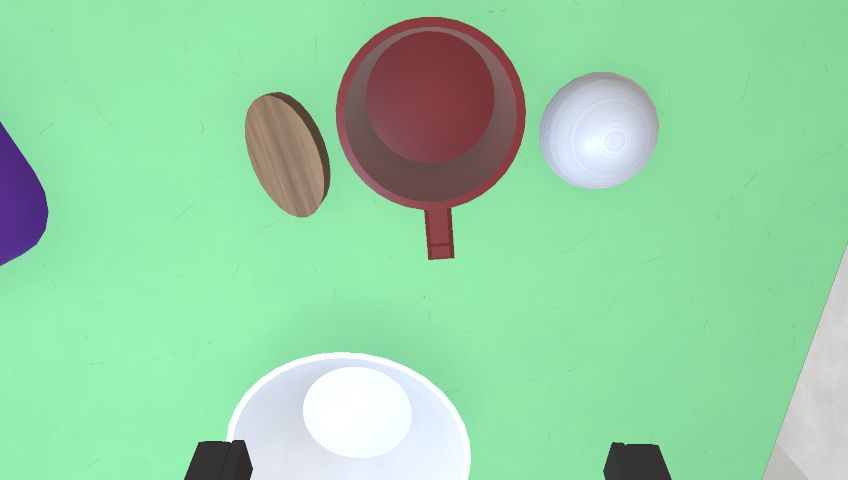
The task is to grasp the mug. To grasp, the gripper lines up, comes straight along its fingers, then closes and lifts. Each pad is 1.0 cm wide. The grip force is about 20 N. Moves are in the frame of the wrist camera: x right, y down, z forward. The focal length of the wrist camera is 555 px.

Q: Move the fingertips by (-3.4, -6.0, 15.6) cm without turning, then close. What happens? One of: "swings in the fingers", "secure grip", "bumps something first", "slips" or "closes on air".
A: bumps something first

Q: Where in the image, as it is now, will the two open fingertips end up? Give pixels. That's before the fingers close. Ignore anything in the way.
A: (281, 201) and (428, 202)
